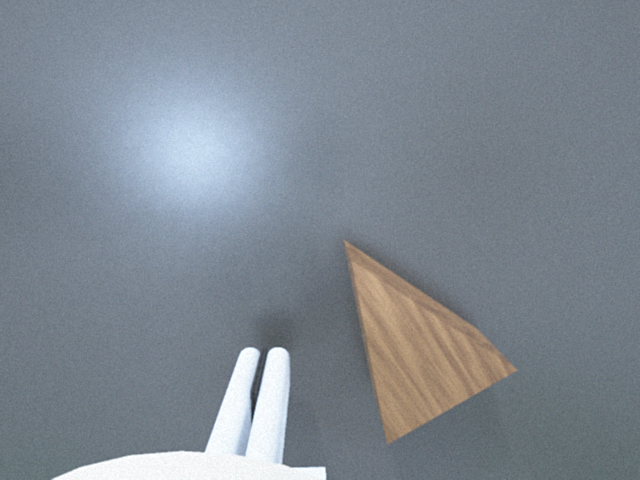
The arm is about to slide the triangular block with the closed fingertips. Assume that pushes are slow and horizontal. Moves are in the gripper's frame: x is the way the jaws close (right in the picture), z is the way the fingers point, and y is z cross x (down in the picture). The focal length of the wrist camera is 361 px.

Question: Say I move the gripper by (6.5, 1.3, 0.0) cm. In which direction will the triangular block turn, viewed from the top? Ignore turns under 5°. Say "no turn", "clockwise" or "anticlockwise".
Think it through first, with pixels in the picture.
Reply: The push goes from (265, 369) to (440, 398).
In the picture, it goes mostly right.
The center of mass is at (408, 340).
The push's line passes below the center of mass.
Pushing right, below the center of mass, turns it counterclockwise.
Answer: anticlockwise
